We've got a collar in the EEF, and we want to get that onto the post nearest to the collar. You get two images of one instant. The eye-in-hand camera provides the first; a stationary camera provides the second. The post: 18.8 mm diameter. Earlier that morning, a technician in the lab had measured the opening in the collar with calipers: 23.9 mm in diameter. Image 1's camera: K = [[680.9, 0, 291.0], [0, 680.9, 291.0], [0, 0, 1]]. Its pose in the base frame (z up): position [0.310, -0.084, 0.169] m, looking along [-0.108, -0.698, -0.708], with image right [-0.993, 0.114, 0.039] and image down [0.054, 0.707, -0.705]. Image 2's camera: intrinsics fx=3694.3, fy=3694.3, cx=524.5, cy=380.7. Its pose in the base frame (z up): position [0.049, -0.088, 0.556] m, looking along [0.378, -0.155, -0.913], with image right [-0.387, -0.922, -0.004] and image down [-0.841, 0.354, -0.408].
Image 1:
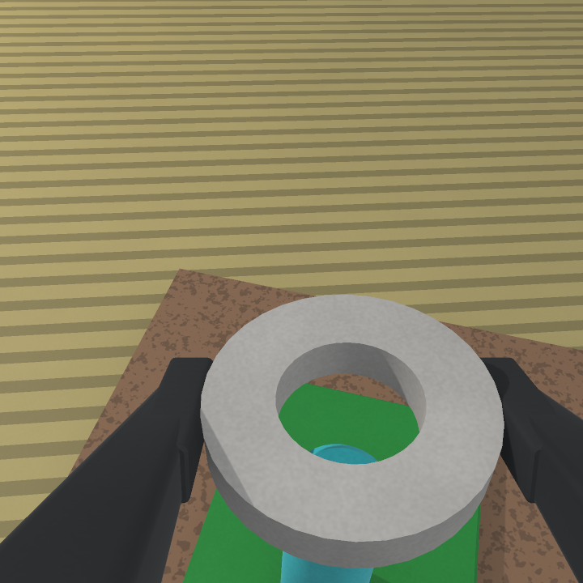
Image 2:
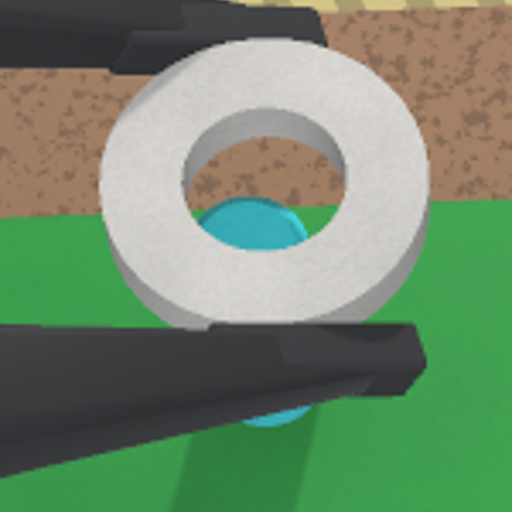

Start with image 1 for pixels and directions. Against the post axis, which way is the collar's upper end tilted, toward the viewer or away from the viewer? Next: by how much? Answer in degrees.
away, 0.9°
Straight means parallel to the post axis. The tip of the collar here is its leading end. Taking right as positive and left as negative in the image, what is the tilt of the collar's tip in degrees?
2.5°
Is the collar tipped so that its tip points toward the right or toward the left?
Its tip points toward the right.
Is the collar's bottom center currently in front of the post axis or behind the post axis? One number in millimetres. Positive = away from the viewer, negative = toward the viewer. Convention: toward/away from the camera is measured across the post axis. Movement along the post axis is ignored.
+4
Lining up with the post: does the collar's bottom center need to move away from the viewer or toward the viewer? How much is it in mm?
toward, 4 mm
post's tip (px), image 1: [341, 484]
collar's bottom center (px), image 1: [347, 429]
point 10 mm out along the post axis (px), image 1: [346, 453]
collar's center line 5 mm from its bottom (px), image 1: [349, 411]
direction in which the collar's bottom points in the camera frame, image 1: [0.00, 0.72, 0.69]
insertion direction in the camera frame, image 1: [-0.04, 0.70, 0.71]
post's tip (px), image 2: [246, 245]
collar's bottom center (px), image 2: [267, 207]
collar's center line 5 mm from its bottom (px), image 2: [265, 190]
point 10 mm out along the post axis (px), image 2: [241, 215]
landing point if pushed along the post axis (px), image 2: [272, 240]
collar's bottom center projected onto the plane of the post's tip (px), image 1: [341, 464]
